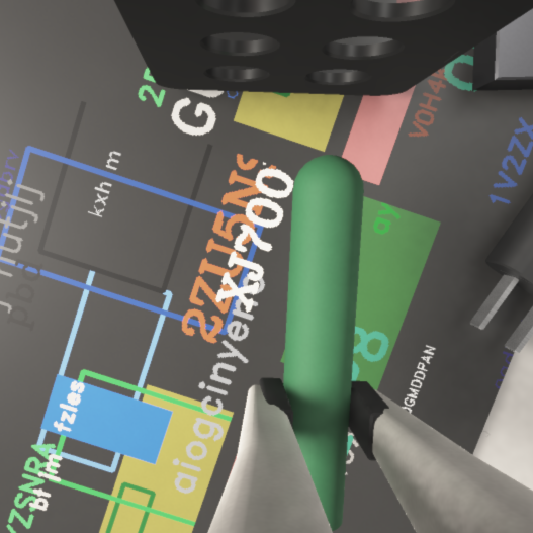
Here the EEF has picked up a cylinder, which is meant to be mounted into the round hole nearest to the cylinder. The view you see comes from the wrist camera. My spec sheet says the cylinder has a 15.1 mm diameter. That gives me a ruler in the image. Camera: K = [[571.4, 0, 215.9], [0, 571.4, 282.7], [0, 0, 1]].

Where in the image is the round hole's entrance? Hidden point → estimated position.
(362, 49)
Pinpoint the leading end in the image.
(330, 155)
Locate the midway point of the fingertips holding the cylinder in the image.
(312, 399)
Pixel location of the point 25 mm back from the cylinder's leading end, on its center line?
(323, 271)
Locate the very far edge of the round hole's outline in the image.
(360, 58)
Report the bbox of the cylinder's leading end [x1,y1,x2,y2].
[323, 154, 337, 156]
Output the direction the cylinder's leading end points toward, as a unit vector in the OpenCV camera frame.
[0.03, -0.99, -0.12]
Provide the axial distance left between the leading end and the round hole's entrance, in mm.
21.7
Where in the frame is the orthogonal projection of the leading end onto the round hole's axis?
(355, 155)
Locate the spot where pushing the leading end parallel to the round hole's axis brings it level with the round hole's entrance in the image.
(336, 50)
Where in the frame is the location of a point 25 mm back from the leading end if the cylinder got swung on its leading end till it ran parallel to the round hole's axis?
(323, 271)
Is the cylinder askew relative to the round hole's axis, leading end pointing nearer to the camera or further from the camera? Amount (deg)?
0°
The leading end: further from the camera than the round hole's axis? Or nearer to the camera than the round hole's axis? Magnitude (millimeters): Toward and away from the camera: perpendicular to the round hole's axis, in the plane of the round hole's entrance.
0.3 mm further
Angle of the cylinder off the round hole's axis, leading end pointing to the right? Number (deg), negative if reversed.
0
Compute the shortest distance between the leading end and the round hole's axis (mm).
5.3
